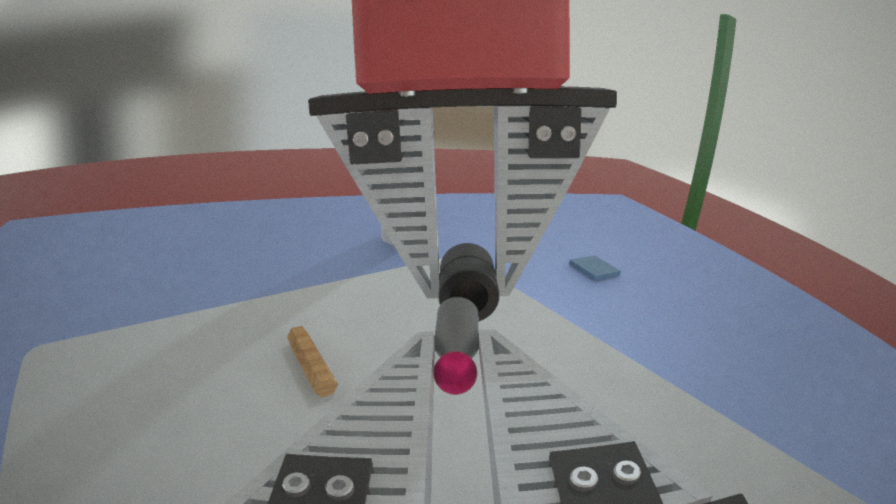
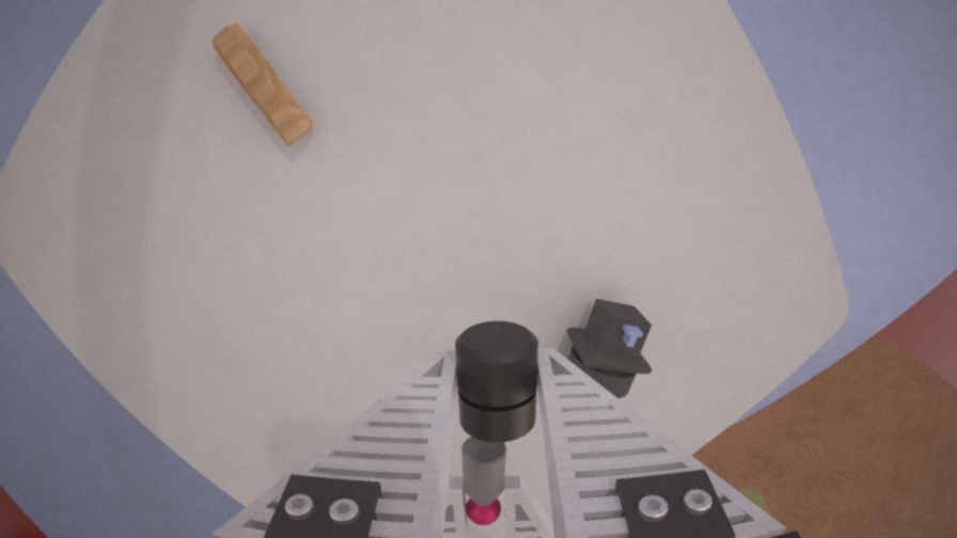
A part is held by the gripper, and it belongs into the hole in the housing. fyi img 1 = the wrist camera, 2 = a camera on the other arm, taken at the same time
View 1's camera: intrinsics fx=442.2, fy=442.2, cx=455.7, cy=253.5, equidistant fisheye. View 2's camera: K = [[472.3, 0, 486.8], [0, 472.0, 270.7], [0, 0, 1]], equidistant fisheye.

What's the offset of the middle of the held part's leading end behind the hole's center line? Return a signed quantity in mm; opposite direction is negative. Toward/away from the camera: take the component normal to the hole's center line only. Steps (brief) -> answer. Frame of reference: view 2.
View 2: leading end at [484, 447], hole at [497, 419]
View 1: leading end at [457, 313], hole at [469, 297]
Let g be the gap along the axis, d the offset away from view 2's camera, and s the offset to the right in view 2
s ≈ -4.0 mm
In view 2 it looks 8.3 mm out along the axis: 0.79 g - 0.61 d - 0.01 s = 8.3
In view 1 it looks 5.0 mm out along the axis: 0.47 g + 0.88 d + 0.06 s = 5.0
Solving: g = 10.7 mm, d = 0.3 mm
Answer: 0.3
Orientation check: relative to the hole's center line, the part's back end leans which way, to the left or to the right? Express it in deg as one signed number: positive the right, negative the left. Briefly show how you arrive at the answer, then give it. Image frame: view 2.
Leading end at [484, 447]
30 mm back along its center line: [483, 509]
If it were straight, that would be at [486, 513]
The difference has a component of 2.8 px to the left
At about 3.04 px/mm, that's 2.8 / 3.04 = 0.9 mm
Its back end leans asin(0.9 / 30) = 2° that way, so its leading end points to the right
Answer: -2
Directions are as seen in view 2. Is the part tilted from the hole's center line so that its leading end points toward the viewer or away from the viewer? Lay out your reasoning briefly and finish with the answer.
Leading end at [484, 447]
30 mm back along its center line: [483, 509]
If it were straight, that would be at [486, 513]
The difference has a component of 3.4 px away from the viewer
At about 2.2 px/mm, that's 3.4 / 2.2 = 1.5 mm
Its back end leans asin(1.5 / 30) = 3° that way, so its leading end points toward the viewer
Answer: toward
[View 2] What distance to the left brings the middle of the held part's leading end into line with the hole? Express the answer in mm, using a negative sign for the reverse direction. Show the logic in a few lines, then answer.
Leading end at [484, 447], hole at [497, 419]
Gap along the axis ≈ 10.6 mm
Pushed straight in, it lands at [483, 419]
Its miss has a component of 14.5 px to the left
Scale that way ≈ 3.59 px/mm
Offset = 14.5 / 3.59 = 4.0 mm
Answer: -4.0
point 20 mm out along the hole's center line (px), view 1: [471, 328]
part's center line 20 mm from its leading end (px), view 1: [456, 352]
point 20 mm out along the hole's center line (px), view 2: [498, 470]
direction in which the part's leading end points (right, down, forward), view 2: [0.01, -0.92, -0.39]
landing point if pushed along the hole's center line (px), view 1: [457, 298]
